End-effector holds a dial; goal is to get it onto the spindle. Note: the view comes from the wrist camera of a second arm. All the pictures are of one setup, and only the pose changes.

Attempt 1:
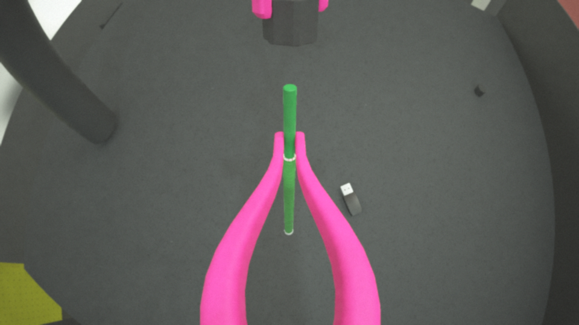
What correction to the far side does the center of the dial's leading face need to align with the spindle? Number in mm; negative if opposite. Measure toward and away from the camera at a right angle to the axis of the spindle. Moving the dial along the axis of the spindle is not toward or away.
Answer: 0
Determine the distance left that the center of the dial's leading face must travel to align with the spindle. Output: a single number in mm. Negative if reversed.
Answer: 0
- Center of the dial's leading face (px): (290, 37)
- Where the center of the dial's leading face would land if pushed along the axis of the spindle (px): (289, 87)
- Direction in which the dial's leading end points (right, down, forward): [-0.01, 0.67, 0.74]

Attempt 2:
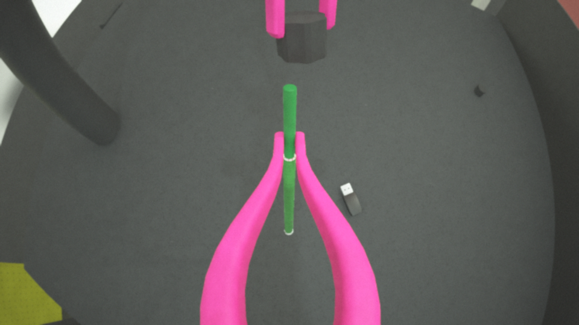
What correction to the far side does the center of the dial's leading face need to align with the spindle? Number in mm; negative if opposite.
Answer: -5
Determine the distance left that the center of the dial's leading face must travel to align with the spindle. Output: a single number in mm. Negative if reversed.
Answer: 5
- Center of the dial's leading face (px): (302, 53)
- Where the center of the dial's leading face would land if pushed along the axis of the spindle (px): (301, 81)
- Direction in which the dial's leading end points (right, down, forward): [0.08, 0.65, 0.76]

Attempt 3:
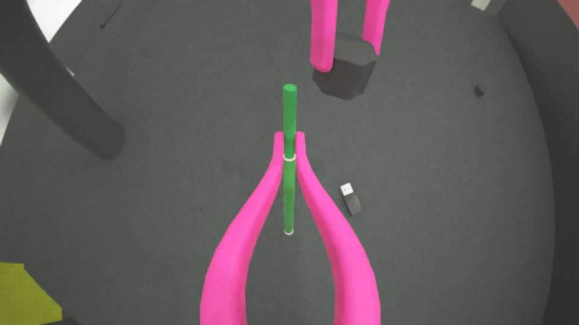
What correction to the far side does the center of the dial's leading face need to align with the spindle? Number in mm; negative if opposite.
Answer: 7
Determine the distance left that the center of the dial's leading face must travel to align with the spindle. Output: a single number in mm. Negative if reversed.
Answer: 19
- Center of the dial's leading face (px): (338, 81)
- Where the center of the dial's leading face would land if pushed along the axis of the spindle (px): (336, 100)
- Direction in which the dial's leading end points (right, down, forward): [-0.08, 0.49, 0.87]

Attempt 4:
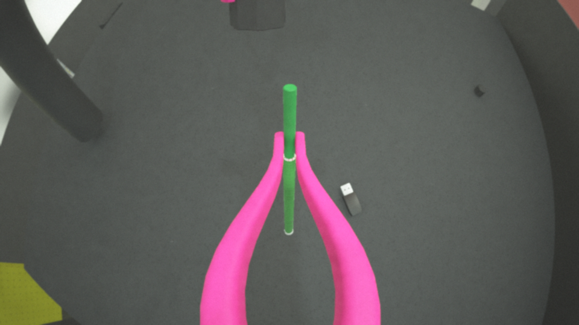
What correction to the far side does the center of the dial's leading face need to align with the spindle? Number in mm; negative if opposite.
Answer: 1
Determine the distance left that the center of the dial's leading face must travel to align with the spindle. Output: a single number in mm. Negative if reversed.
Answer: -11
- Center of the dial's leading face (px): (258, 24)
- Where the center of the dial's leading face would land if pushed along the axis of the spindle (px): (262, 88)
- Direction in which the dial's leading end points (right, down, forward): [-0.05, 0.70, 0.71]

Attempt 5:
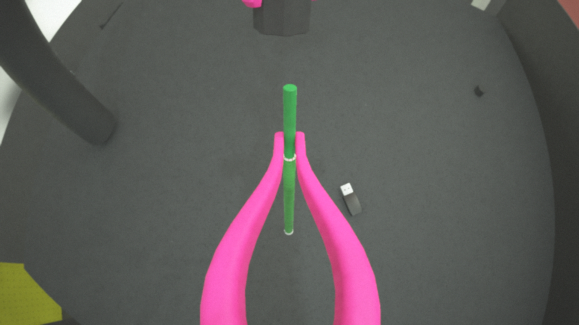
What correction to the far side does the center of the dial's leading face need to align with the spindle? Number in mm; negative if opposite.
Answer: 2
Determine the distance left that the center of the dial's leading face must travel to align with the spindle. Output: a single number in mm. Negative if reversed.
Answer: -3
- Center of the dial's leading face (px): (281, 28)
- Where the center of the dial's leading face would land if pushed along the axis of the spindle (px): (282, 89)
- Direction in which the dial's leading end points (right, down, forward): [-0.03, 0.66, 0.75]

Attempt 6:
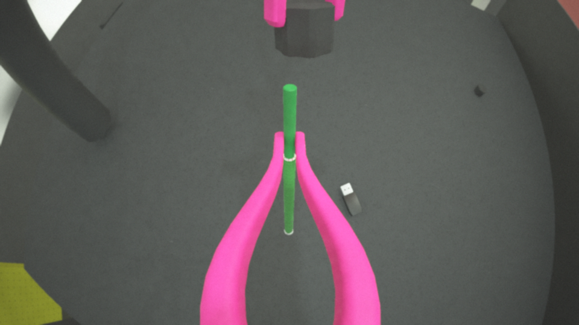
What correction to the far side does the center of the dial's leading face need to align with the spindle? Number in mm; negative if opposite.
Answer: 7
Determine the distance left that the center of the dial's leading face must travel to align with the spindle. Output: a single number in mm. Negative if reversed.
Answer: 5
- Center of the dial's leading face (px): (304, 47)
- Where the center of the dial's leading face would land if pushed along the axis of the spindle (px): (302, 96)
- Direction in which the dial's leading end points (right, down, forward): [0.03, 0.68, 0.73]

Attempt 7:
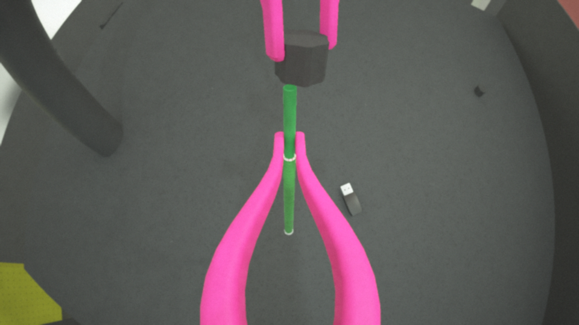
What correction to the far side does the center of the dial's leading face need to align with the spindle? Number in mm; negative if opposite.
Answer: 1
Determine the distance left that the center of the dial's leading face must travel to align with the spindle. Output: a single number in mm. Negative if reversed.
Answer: 4
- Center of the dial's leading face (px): (300, 74)
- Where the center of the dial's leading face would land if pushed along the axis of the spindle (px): (299, 89)
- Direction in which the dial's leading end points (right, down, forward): [-0.04, 0.66, 0.75]

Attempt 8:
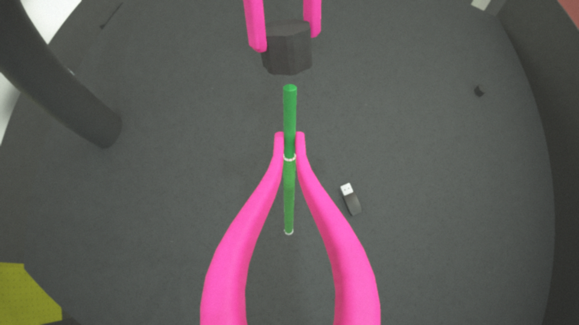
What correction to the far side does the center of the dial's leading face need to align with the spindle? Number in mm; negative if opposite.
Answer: -1
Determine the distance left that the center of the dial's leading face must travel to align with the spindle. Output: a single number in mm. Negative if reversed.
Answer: -1
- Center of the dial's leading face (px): (288, 63)
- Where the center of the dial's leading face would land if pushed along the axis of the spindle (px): (288, 85)
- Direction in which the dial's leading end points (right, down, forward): [0.09, 0.62, 0.78]
